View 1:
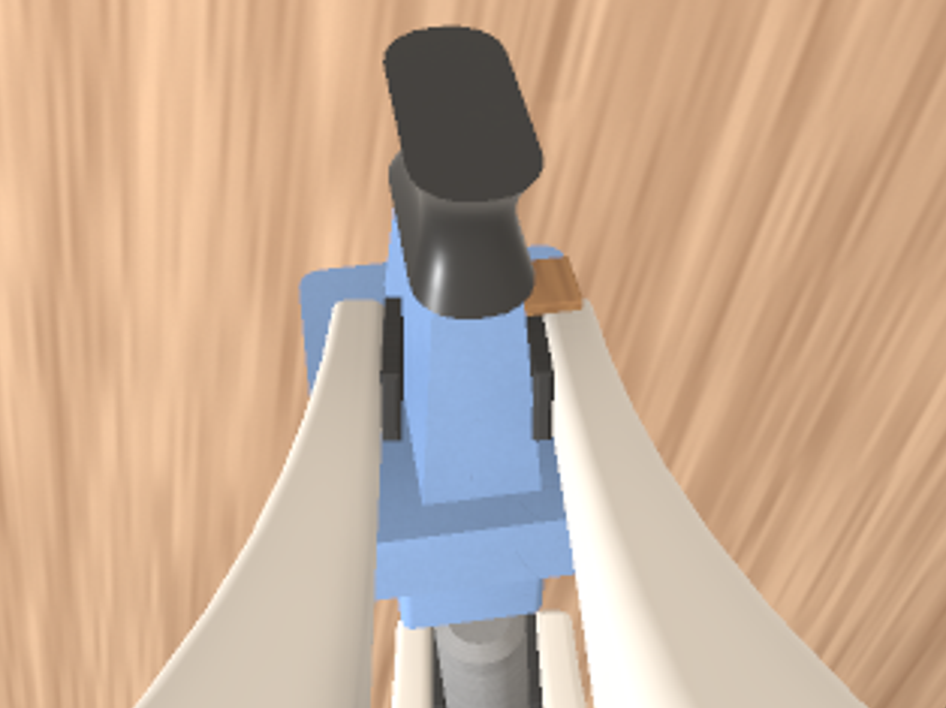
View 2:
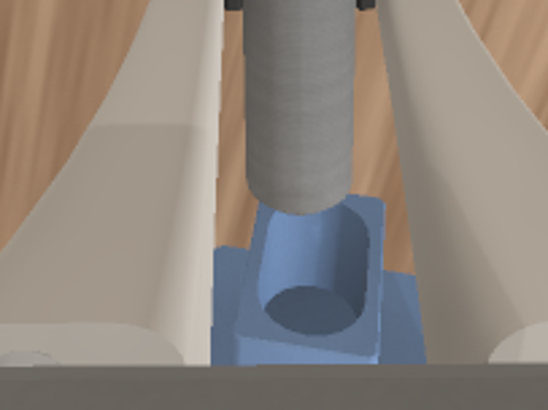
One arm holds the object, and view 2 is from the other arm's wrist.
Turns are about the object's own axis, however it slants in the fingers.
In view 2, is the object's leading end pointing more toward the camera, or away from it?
toward

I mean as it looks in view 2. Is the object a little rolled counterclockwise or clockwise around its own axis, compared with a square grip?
clockwise

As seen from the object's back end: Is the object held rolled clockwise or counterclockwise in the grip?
counterclockwise

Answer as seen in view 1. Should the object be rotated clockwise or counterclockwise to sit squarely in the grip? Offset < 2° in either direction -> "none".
clockwise
